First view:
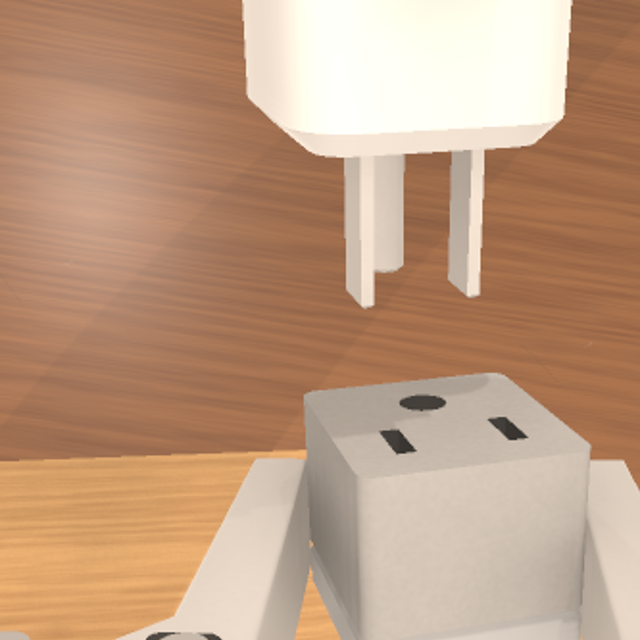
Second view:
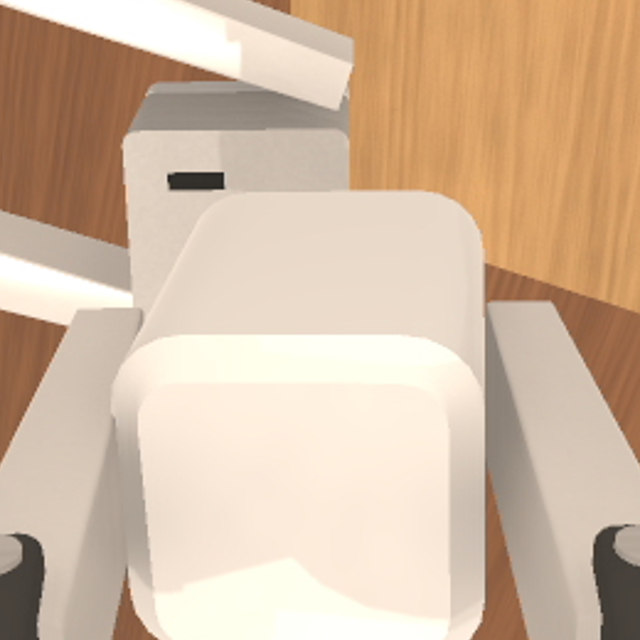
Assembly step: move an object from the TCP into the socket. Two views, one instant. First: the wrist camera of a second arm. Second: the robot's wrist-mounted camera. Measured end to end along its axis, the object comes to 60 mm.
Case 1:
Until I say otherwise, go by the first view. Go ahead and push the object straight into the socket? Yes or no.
No. Tilt the object's rear end 4 degrees away from the viewer, pivoting on its leading end. Move the object 4.5 mm to the right and 13.8 mm toward the viewer. Then guide it straight in.
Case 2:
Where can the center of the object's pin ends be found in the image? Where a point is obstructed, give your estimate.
(398, 282)
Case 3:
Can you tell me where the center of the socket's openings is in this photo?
(438, 419)
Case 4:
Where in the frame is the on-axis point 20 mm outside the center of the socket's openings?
(438, 243)
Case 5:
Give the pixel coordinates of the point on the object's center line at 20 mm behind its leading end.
(399, 110)
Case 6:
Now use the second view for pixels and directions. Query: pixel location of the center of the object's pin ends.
(353, 261)
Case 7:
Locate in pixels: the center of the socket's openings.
(238, 229)
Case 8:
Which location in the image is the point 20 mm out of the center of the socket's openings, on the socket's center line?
(226, 288)
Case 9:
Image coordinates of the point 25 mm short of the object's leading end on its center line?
(334, 347)
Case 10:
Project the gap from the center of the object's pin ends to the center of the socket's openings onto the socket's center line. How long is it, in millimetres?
12.5 mm
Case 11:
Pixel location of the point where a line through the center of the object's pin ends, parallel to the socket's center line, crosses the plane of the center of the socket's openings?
(353, 226)
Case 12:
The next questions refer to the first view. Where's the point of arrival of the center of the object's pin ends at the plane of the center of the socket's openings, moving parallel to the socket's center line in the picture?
(399, 381)
